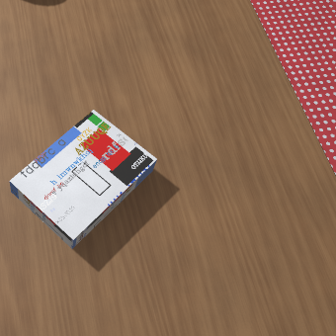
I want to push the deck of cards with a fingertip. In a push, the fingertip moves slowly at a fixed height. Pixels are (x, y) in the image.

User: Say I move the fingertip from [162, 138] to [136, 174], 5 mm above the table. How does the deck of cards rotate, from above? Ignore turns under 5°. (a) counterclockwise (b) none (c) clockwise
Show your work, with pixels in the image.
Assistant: In the image, it goes mostly down.
The center of mass is at [83, 175].
The push's line passes right of the center of mass.
Pushing down, right of the center of mass, turns it clockwise.
Answer: c
